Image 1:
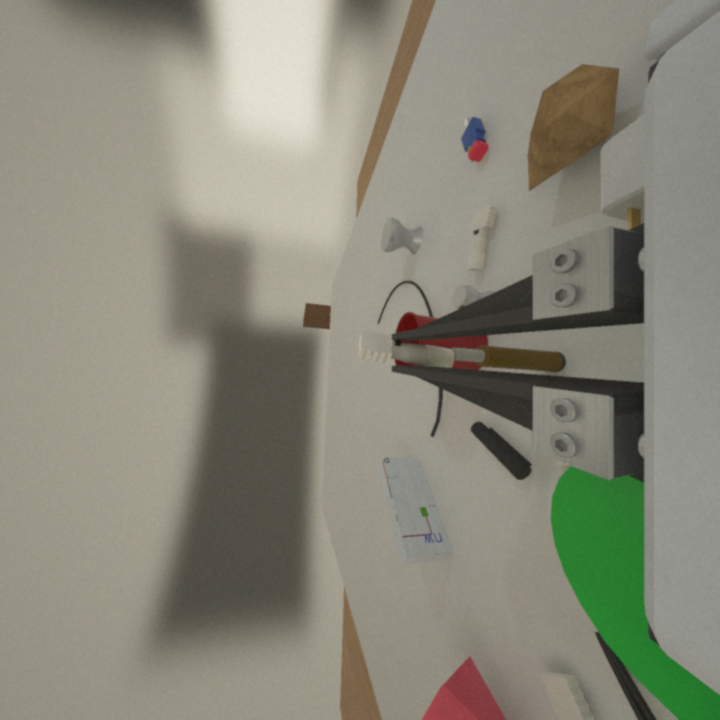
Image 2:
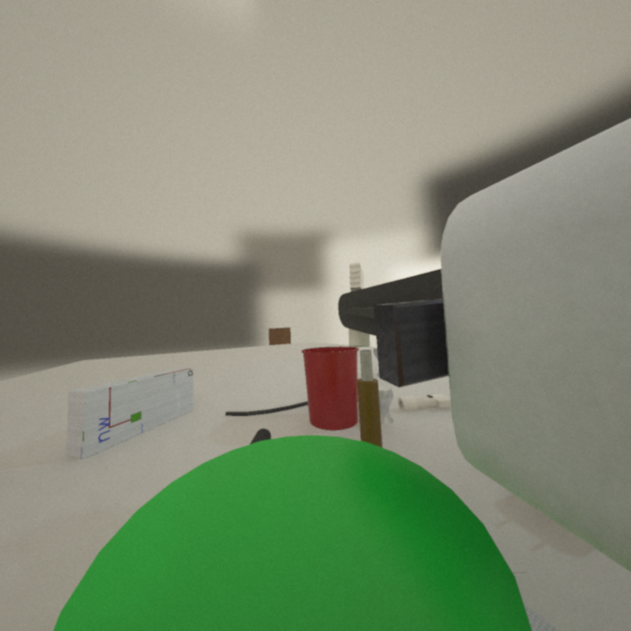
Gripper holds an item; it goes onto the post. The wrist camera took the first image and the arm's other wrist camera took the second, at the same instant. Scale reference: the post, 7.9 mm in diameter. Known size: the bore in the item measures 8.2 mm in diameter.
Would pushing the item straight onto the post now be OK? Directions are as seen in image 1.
No. Swing the item's rear end 7° down in the image and 9° toward the camera, pivoting on its leading end. Shift the item 4 mm up in the image. Then guide it straight on.
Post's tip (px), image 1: [453, 353]
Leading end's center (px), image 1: [448, 360]
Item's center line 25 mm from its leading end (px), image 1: [410, 353]
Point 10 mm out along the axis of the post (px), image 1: [439, 352]
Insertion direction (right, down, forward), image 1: [0.97, 0.07, 0.22]
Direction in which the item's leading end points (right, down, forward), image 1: [0.98, 0.19, 0.07]
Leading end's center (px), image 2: [359, 346]
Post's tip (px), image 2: [365, 350]
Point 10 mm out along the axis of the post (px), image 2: [364, 335]
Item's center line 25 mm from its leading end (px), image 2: [358, 310]
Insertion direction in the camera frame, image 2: [0.05, 1.00, -0.08]
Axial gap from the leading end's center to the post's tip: 3 mm
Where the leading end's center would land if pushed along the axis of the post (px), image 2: [359, 350]
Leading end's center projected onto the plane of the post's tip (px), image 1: [453, 360]
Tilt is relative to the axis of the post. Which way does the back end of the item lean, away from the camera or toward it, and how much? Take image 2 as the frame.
Away from the camera, 11 degrees.
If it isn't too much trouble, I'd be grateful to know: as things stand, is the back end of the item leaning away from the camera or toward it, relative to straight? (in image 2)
Away
